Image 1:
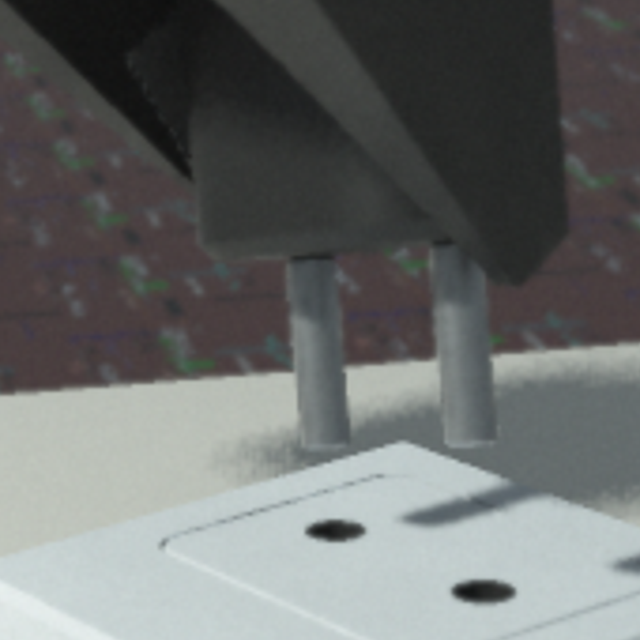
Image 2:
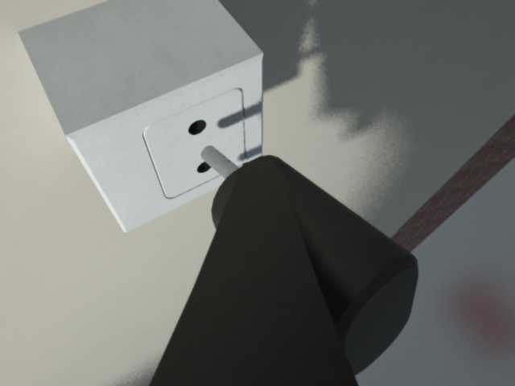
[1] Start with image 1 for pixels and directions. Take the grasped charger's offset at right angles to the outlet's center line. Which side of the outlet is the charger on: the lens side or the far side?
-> the lens side
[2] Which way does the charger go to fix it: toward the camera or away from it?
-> Away from the camera, 1.0 mm.
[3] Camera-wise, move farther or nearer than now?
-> Farther
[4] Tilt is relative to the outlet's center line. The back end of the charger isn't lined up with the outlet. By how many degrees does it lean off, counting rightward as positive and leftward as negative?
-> -4°
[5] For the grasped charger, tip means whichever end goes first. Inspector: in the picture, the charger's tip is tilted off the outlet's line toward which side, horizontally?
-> Right
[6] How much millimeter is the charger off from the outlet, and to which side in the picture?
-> 0.6 mm to the left
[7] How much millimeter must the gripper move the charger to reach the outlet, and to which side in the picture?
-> 0.6 mm to the right
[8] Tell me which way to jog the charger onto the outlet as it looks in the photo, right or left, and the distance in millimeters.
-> Right, 0.6 millimeters
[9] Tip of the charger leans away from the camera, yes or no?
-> No
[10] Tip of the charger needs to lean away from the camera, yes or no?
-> Yes
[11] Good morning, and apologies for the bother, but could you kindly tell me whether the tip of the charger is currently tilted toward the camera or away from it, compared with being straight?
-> Toward
